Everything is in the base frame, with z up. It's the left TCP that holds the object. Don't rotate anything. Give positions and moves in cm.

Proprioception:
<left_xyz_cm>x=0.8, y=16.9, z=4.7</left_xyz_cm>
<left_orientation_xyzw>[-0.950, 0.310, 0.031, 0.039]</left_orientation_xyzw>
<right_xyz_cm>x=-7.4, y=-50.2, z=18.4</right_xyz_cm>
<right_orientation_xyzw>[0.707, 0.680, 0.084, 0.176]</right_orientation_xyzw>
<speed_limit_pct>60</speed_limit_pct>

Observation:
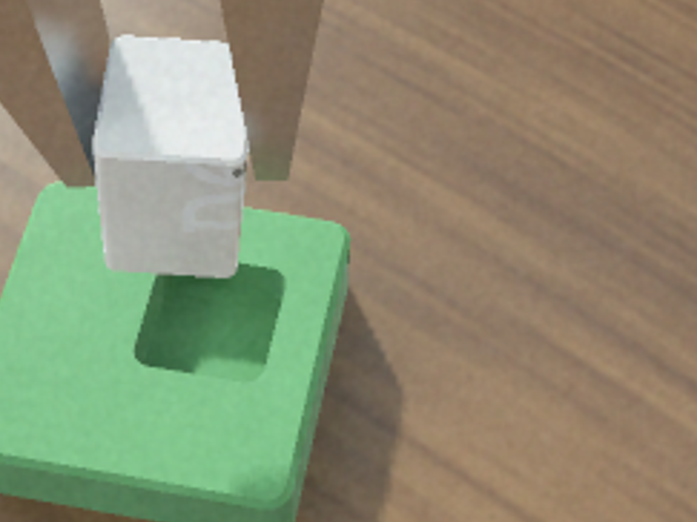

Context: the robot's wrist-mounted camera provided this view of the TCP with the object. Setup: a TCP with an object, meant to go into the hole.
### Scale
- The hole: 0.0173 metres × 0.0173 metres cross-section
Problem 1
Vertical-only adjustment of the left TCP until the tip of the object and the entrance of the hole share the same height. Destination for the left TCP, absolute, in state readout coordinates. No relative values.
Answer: x=0.8, y=16.9, z=2.7
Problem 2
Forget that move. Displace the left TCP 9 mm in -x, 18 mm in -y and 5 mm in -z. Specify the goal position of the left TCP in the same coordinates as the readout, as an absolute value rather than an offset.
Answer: x=-0.1, y=15.1, z=4.2
